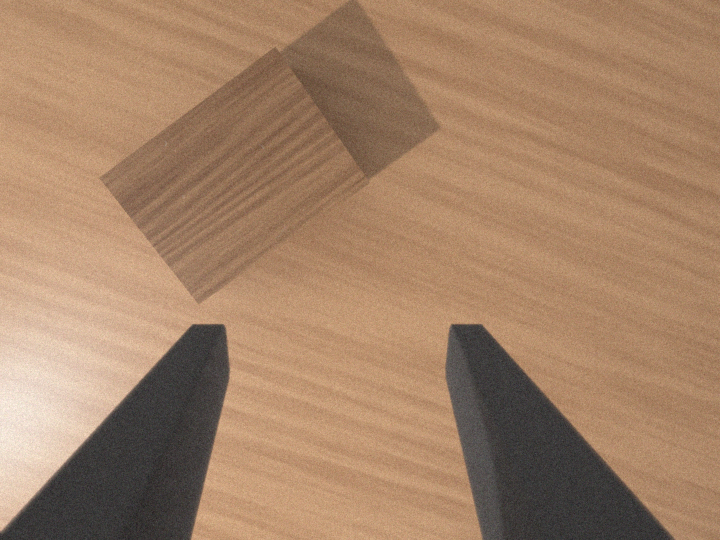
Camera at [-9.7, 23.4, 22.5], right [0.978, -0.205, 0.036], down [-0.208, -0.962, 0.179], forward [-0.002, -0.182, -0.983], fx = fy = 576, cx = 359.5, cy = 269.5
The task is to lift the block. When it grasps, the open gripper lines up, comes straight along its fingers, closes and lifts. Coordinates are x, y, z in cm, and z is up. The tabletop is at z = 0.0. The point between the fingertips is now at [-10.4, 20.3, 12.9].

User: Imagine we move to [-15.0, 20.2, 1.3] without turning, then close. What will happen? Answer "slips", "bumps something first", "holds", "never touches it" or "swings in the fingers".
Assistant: slips

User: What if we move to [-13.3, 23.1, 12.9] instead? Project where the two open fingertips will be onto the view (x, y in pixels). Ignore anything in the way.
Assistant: [7, 225] and [241, 226]
